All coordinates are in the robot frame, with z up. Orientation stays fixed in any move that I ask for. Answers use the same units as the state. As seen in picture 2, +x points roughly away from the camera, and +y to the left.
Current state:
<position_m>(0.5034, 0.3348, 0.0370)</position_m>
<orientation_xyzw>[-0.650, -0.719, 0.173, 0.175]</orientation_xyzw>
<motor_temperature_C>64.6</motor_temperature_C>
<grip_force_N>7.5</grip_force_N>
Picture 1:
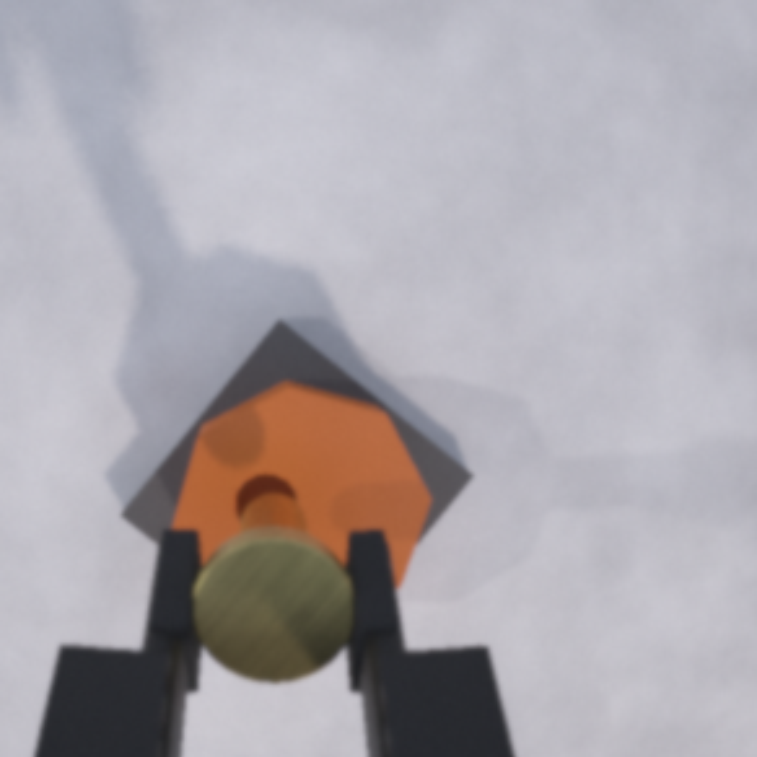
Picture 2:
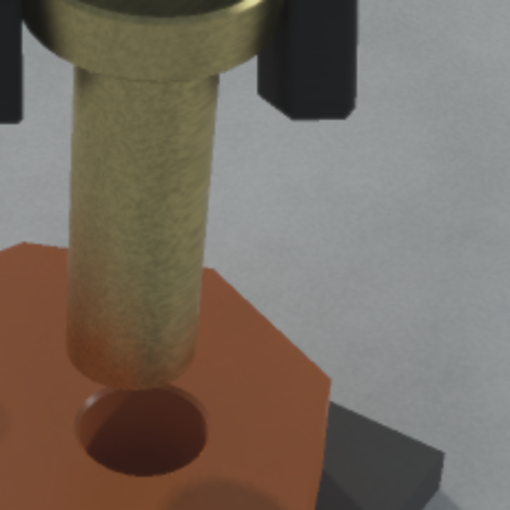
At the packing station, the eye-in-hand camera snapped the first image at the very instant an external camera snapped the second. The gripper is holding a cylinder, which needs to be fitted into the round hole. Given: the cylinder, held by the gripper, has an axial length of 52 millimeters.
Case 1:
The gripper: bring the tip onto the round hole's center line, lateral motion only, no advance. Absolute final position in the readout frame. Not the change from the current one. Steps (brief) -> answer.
Now at (0.5034, 0.3348, 0.0370)
Move by (-0.0015, -0.0016, 0.0000)
x: 0.5034 - 0.0015 = 0.5019
y: 0.3348 - 0.0016 = 0.3332
z: 0.0370 + 0.0000 = 0.0370
Final answer: (0.5019, 0.3332, 0.0370)
